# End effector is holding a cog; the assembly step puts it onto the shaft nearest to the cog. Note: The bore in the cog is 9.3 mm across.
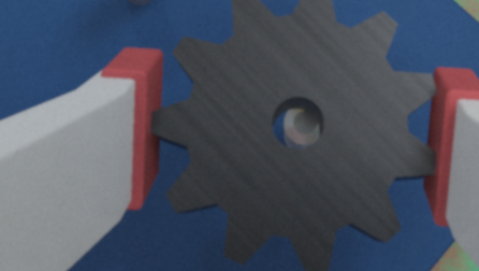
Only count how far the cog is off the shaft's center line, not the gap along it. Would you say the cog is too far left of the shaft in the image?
Yes
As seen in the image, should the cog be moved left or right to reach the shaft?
Right
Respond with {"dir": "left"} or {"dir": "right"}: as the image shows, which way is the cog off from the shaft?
{"dir": "left"}
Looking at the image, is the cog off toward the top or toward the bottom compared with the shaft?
It's off toward the bottom of the image.
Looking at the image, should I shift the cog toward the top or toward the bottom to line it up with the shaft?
Shift it toward the top of the image.
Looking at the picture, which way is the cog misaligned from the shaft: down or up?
Down
